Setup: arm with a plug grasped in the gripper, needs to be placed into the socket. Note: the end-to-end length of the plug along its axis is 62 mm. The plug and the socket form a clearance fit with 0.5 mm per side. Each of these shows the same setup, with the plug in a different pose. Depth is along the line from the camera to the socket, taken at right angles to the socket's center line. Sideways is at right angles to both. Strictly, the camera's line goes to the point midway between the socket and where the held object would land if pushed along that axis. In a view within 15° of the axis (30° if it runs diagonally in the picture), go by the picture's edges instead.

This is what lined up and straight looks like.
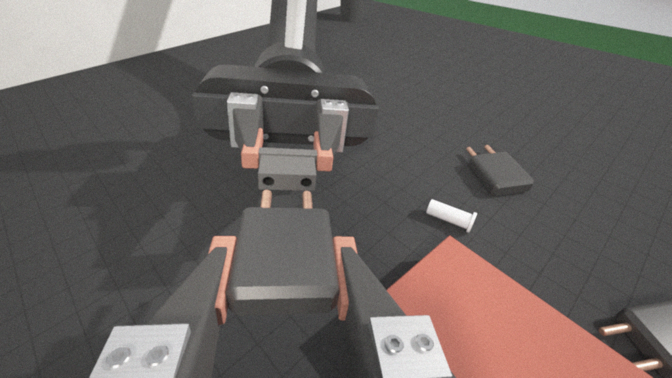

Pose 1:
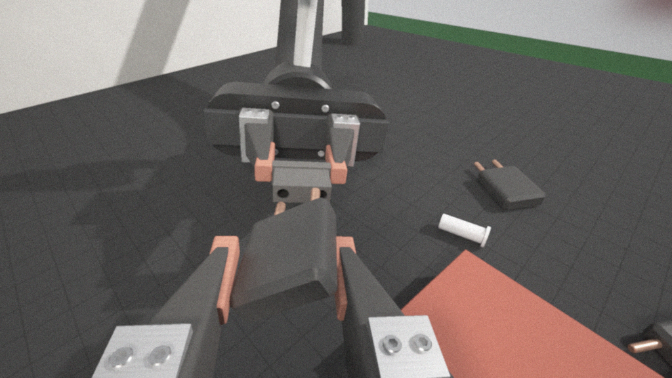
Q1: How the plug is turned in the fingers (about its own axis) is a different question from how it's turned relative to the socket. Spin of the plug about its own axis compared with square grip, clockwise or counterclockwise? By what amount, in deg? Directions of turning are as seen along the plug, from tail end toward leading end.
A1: 31° counterclockwise
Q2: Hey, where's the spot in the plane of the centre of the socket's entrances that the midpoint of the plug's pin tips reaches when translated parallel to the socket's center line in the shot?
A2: [298, 194]

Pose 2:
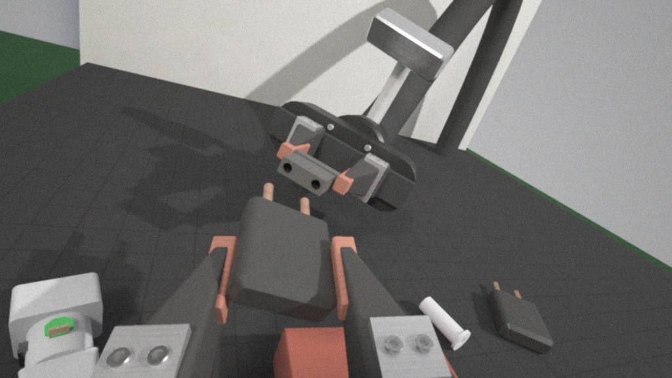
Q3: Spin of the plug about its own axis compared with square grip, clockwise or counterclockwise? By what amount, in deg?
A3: 25° clockwise
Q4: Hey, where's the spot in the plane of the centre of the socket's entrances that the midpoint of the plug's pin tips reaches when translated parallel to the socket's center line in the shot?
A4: [306, 182]

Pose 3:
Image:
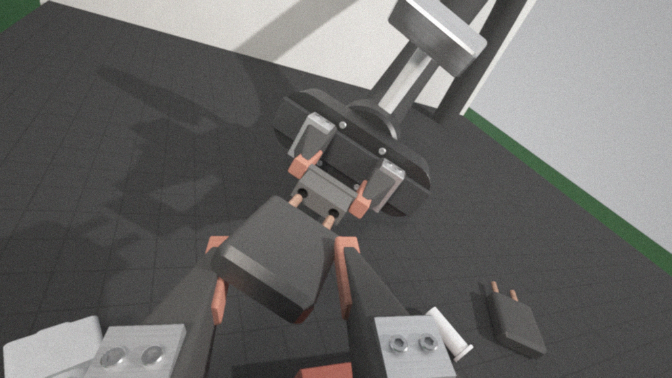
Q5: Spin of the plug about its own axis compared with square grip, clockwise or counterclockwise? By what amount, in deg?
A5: 26° clockwise
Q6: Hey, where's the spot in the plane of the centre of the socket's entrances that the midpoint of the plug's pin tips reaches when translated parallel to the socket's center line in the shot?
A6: [317, 203]

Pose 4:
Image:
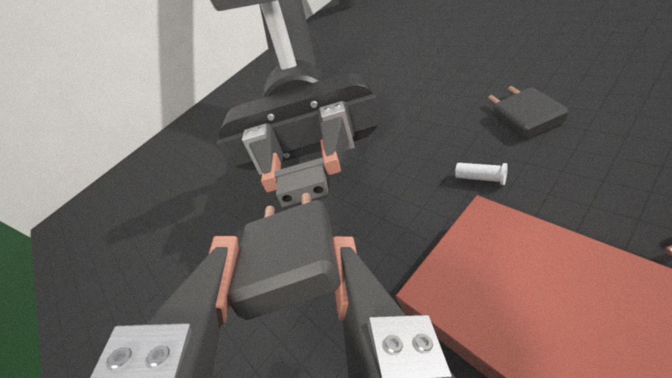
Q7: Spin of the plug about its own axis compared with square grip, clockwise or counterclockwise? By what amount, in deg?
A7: 24° counterclockwise
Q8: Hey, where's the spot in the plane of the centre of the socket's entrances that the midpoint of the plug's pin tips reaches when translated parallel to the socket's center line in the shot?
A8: [288, 176]

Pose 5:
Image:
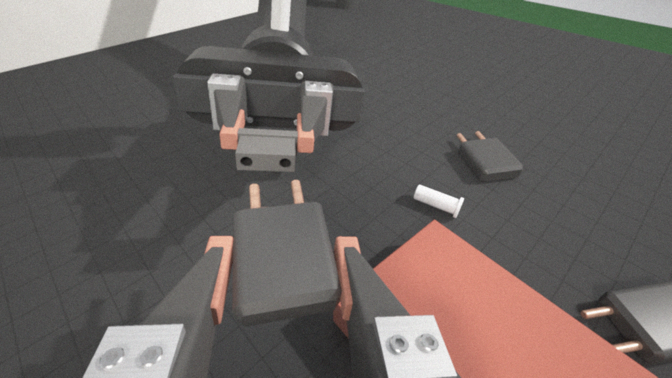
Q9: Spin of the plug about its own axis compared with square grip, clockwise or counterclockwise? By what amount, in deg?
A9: 3° counterclockwise
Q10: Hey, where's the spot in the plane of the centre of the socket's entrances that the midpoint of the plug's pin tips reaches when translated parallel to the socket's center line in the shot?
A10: [276, 166]

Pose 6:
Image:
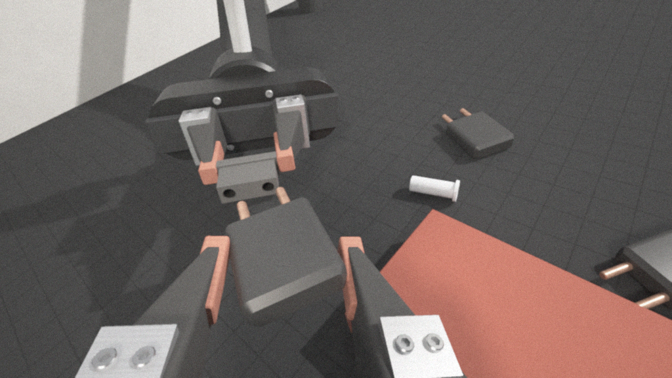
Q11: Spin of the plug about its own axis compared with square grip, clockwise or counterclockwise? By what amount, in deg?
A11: 15° counterclockwise
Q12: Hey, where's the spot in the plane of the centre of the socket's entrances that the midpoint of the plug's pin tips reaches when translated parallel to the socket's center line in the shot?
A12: [260, 188]

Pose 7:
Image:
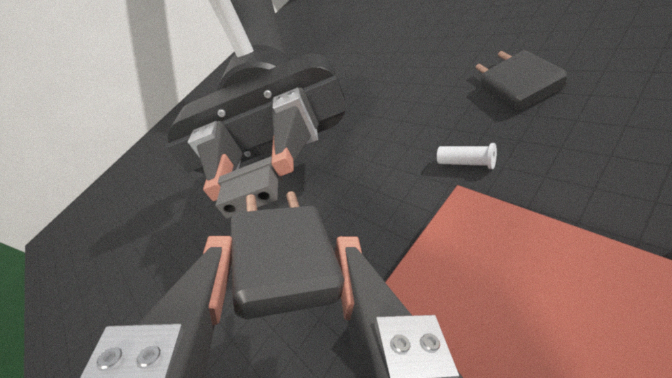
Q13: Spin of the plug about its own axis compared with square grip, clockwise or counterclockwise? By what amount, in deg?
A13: 0°
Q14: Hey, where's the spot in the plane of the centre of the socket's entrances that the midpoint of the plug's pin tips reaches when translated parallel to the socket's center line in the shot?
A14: [271, 191]
